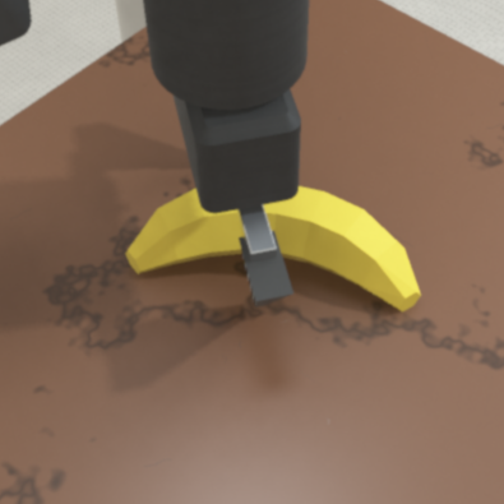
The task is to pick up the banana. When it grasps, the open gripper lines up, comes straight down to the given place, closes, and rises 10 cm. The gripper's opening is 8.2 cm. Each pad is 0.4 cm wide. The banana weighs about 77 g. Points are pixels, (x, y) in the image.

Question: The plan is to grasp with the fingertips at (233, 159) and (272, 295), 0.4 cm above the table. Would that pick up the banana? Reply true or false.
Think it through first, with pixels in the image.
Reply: Way in: clear.
The fingers overlap it by 2.6 cm from their tips.
Width at the pads: 3.7 cm
Once gripped, the pads press on it about 10° from head-on.
Weight: about 77 g
Center of mass: (276, 231), 1.2 cm horizontally from the middle of where it's gripped
The pads can hold that.
Answer: true
